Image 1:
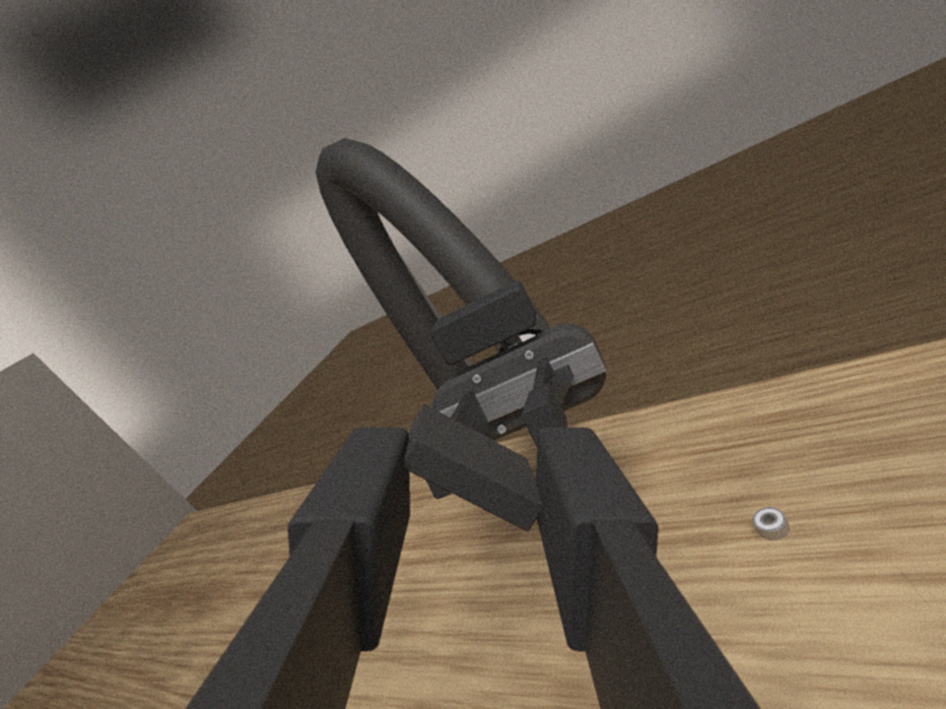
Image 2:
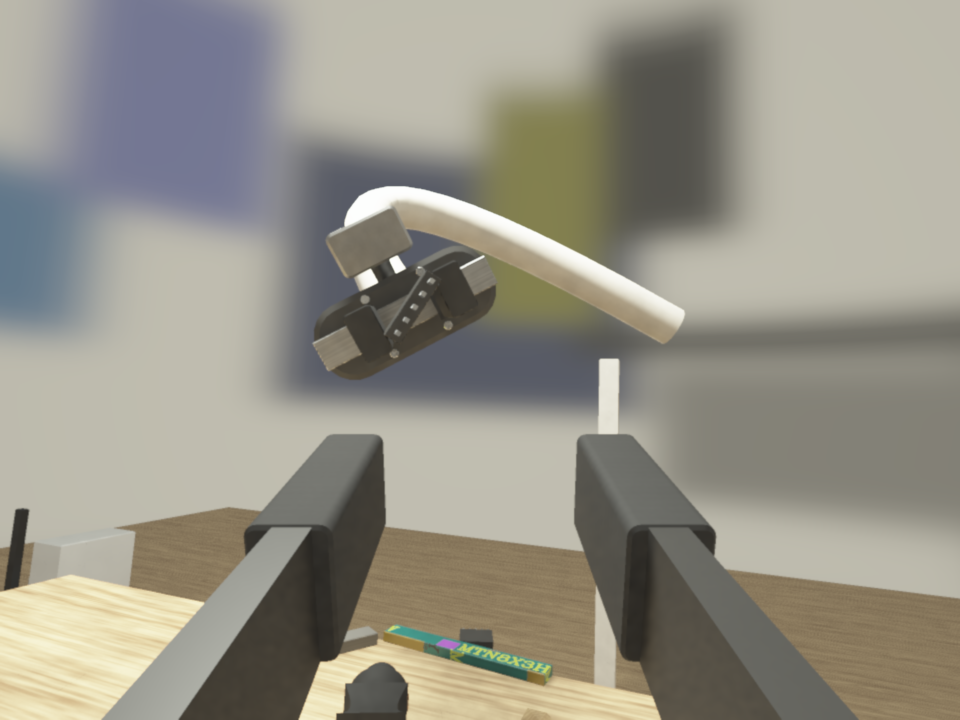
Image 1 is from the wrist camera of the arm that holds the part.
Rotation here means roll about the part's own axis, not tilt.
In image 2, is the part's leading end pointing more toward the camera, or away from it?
toward
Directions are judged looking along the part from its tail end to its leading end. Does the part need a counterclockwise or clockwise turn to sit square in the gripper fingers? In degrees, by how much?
counterclockwise, 29 degrees
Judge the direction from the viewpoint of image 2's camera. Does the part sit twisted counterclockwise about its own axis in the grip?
yes
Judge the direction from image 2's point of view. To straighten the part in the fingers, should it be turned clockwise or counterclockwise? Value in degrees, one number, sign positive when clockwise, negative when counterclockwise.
29
